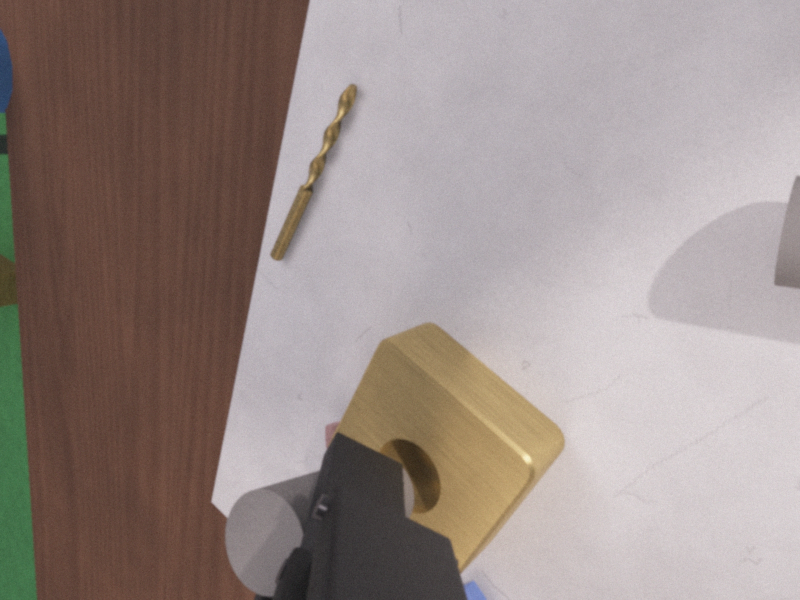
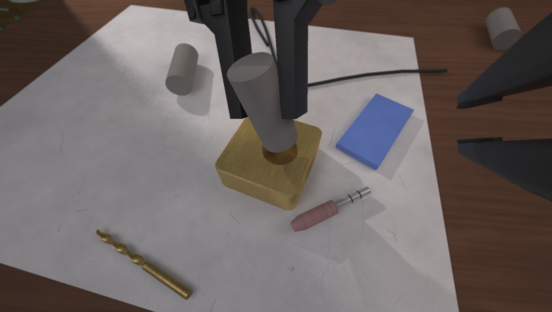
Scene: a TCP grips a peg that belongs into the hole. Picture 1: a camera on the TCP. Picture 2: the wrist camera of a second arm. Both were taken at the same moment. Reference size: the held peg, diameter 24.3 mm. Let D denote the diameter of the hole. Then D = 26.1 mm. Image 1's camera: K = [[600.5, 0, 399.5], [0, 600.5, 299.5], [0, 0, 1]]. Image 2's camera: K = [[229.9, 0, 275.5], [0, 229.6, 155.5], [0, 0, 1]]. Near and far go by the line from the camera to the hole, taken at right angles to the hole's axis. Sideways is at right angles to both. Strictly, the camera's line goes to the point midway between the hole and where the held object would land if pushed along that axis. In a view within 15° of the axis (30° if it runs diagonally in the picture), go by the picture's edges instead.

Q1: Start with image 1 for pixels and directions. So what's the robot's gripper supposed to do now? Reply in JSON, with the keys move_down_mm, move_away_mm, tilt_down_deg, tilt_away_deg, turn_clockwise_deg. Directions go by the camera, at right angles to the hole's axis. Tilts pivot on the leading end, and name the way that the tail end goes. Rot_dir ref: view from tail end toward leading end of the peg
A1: {"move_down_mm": 0.6, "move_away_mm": -0.3, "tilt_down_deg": 7, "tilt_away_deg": 16, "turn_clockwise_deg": 0}
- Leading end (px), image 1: (379, 493)
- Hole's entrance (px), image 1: (407, 476)
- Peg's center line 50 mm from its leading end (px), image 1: (273, 537)
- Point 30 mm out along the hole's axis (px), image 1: (347, 519)
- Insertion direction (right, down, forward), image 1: [0.59, -0.19, 0.78]
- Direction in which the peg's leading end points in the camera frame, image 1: [0.48, 0.07, 0.87]
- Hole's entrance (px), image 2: (280, 149)
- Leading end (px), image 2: (280, 138)
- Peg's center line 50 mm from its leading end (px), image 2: (252, 72)
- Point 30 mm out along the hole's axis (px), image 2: (280, 120)
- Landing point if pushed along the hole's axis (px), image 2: (279, 150)
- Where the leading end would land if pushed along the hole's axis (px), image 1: (406, 475)
